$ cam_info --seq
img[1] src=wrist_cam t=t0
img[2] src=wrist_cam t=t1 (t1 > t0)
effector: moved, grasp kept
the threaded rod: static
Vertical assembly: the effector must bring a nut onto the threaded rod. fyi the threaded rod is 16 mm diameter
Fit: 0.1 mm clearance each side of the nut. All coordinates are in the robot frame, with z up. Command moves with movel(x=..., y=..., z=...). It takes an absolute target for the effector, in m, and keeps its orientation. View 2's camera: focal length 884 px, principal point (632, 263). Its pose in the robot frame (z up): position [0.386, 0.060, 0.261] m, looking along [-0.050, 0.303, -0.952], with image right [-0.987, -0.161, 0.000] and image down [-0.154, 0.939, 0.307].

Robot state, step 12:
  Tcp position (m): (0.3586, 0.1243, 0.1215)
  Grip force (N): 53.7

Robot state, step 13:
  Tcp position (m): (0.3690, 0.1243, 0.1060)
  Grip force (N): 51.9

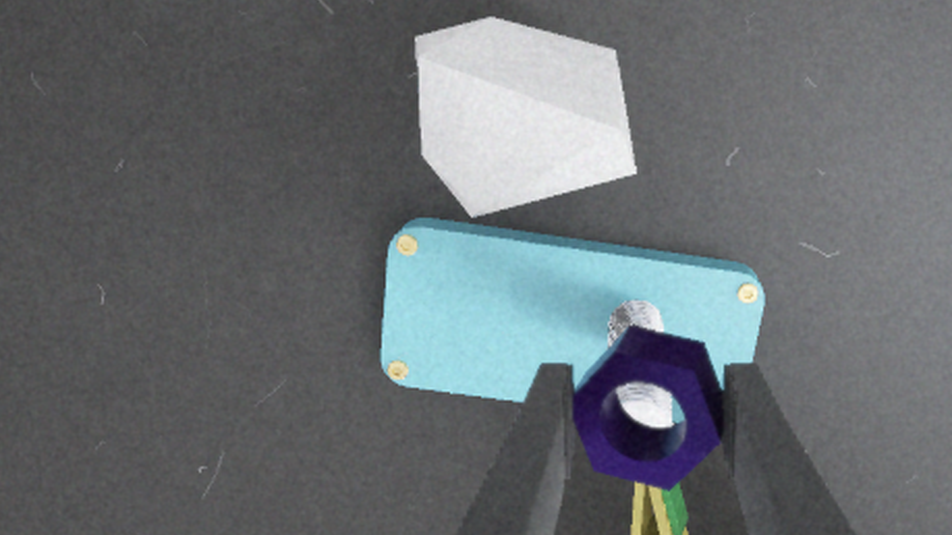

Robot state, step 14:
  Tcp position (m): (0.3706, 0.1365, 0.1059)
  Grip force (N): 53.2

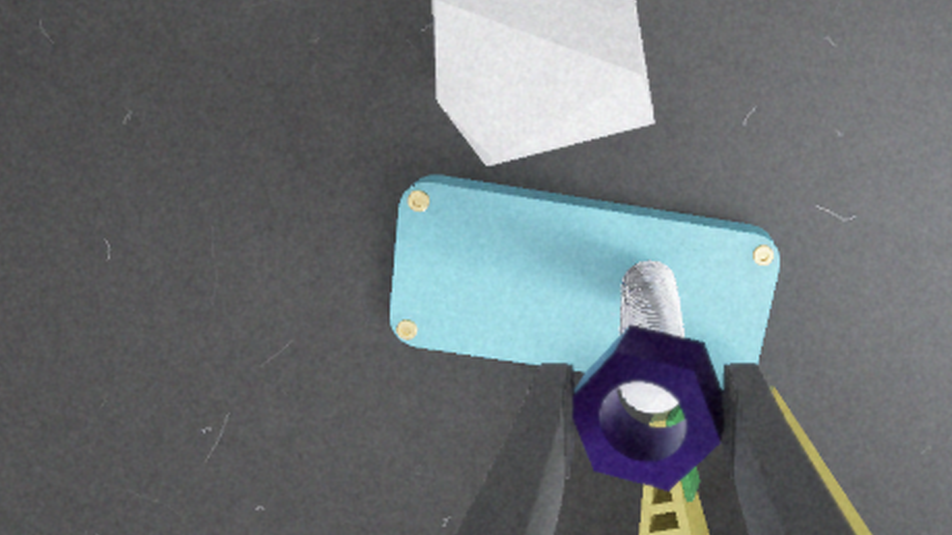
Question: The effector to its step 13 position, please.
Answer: movel(x=0.3690, y=0.1243, z=0.1060)
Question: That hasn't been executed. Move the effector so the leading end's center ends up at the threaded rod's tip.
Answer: movel(x=0.3699, y=0.1417, z=0.0913)
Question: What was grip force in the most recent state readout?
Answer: 53.2 N
